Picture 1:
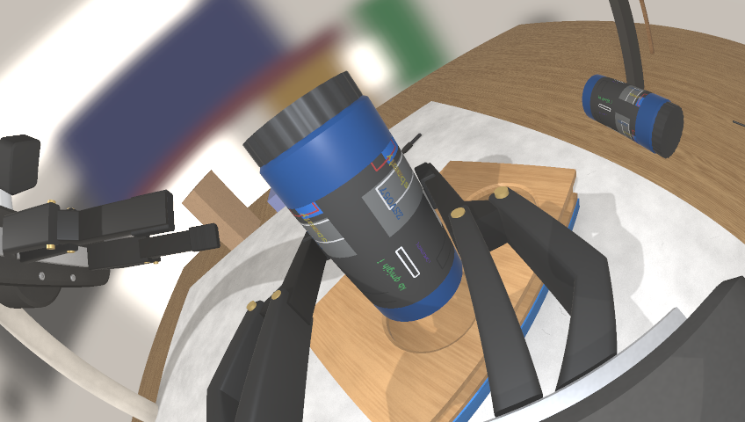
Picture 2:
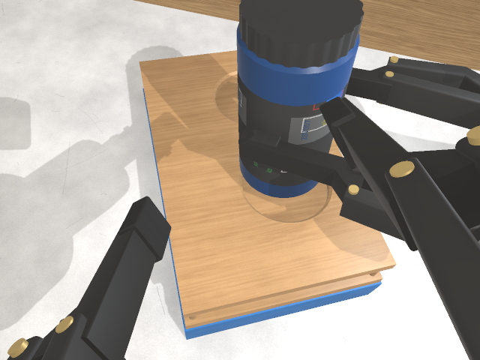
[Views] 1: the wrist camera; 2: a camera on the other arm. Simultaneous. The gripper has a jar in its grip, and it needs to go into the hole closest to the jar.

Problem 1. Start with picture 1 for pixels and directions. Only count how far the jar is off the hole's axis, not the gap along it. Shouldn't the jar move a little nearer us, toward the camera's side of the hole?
Yes

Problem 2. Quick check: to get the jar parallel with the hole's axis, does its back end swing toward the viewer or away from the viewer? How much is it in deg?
Toward, 3.8°

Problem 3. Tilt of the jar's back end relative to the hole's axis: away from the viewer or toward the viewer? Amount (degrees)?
Away, 3.8°

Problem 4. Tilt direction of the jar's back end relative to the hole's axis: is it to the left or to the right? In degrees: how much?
Left, 1.2°
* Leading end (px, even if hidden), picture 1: [418, 282]
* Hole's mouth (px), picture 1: [429, 304]
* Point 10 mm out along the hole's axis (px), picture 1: [423, 295]
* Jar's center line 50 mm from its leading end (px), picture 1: [375, 221]
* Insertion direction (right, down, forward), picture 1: [0.48, 0.73, 0.49]
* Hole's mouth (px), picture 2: [285, 181]
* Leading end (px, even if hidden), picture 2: [281, 163]
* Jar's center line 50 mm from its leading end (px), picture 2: [287, 112]
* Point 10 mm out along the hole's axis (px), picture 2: [288, 173]
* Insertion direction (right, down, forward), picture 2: [-0.06, 0.57, 0.82]
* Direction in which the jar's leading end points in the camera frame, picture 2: [0.01, 0.56, 0.83]
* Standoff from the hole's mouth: 16.7 mm
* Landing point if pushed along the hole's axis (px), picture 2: [278, 177]
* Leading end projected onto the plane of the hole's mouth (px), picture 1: [428, 296]
